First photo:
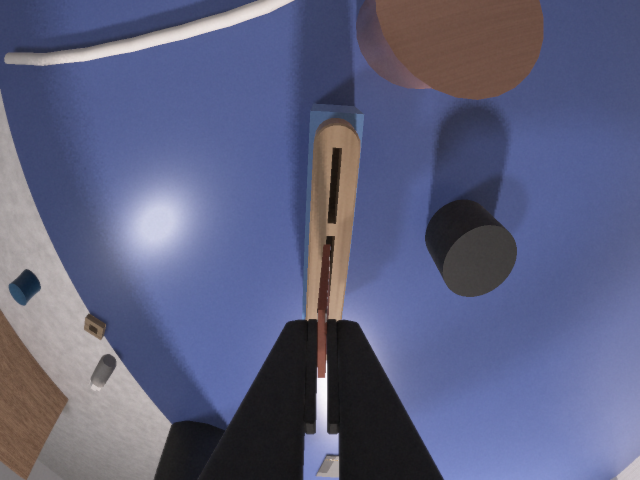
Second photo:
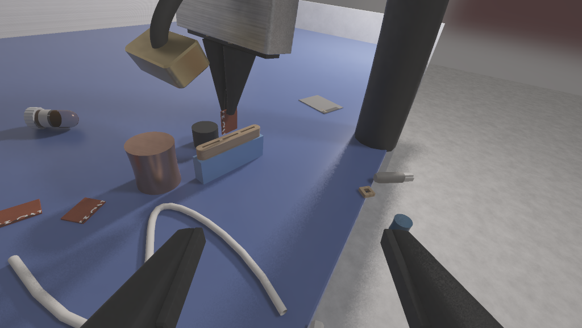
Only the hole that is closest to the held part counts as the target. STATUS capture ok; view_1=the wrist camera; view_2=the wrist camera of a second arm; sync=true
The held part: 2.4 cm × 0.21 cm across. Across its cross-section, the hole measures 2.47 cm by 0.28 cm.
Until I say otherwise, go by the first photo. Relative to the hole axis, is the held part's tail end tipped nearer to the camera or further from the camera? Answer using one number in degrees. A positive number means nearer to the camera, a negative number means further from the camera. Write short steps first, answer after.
Leading end at (326, 277)
30 mm back along its center line: (322, 341)
If it were straight, that would be at (327, 344)
The difference has a component of 2.6 px nearer to the camera
At about 2.76 px/mm, that's 2.6 / 2.76 = 0.9 mm
Its tail end leans asin(0.9 / 30) = 2° that way, so its leading end points further from the camera
Answer: 2
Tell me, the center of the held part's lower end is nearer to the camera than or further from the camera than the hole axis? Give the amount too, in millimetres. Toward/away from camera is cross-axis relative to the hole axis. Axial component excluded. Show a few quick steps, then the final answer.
The first photo: leading end at (326, 277), hole at (328, 267)
The second photo: leading end at (229, 131), hole at (230, 136)
Let g be the gap along the axis, d the offset away from the first photo's camera, and s the offset to the right in the first photo
s ≈ -0.6 mm
In the first photo it looks 3.1 mm out along the axis: 0.54 g + 0.84 d = 3.1
In the second photo it looks 6.1 mm out along the axis: 0.86 g + 0.34 d + 0.38 s = 6.1
Solving: g = 7.9 mm, d = -1.4 mm
Answer: Nearer, 1.4 mm
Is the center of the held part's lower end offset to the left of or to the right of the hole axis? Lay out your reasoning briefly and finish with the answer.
Leading end at (326, 277), hole at (328, 267)
Gap along the axis ≈ 7.9 mm
Pushed straight in, it lands at (326, 264)
Its miss has a component of 1.8 px to the left
Scale that way ≈ 2.9 px/mm
Offset = 1.8 / 2.9 = 0.6 mm
Answer: Left
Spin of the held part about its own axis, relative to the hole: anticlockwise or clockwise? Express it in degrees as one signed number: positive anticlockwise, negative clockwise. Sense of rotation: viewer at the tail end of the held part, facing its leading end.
3
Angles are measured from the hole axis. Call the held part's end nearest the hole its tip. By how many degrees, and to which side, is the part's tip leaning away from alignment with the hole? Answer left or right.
2 degrees, right
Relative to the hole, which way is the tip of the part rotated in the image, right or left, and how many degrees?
Right, 2 degrees
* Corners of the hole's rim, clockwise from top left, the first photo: (326, 235), (335, 236), (329, 296), (322, 295)
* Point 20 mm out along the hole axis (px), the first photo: (329, 304)
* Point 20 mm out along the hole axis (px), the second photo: (229, 122)
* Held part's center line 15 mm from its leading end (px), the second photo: (229, 121)
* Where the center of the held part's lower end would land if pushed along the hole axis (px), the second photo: (229, 136)
